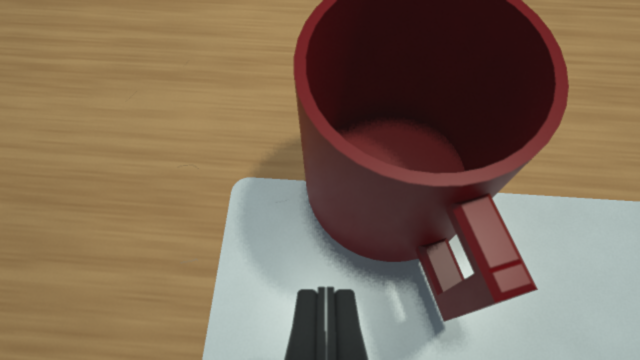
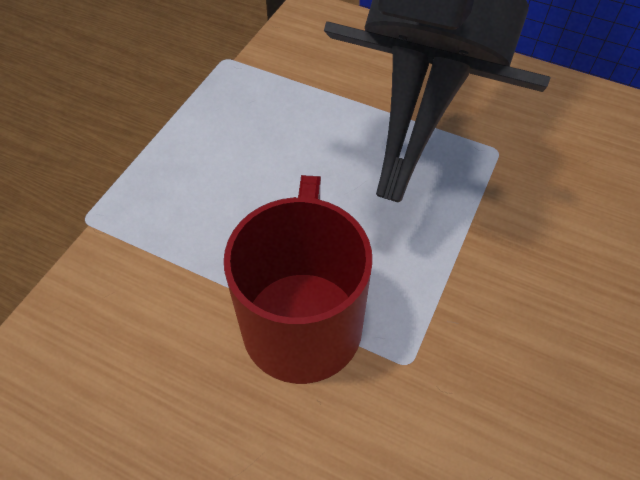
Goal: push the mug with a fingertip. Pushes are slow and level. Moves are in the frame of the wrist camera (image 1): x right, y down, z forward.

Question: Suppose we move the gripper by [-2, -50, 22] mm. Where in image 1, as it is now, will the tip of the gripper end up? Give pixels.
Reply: [319, 129]

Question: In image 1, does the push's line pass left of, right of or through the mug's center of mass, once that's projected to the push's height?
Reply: Left of it

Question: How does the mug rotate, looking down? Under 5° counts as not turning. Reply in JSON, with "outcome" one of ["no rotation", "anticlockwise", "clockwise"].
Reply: {"outcome": "clockwise"}
